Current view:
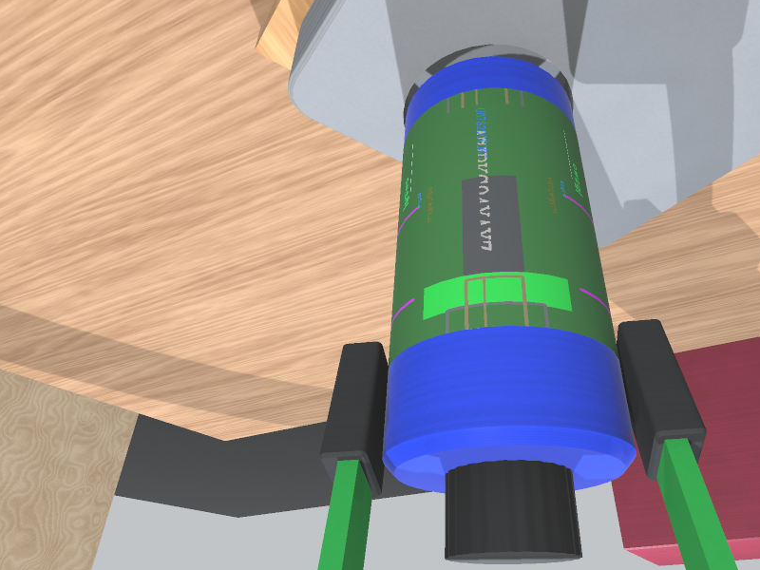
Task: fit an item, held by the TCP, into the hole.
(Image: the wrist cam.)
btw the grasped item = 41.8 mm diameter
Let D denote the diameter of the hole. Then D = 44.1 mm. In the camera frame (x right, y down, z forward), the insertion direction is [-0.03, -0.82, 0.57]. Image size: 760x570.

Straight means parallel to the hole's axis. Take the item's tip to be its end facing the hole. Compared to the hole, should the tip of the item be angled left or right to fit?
Left.

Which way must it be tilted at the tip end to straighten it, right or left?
left

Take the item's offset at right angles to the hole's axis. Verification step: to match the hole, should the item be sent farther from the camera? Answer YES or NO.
YES
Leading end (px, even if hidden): (488, 122)
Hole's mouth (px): (488, 118)
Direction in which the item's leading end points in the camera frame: [0.00, -0.82, 0.57]
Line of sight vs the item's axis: 42.3°
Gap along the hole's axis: 3.1 mm
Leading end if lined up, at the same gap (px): (488, 127)
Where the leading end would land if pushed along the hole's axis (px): (487, 113)
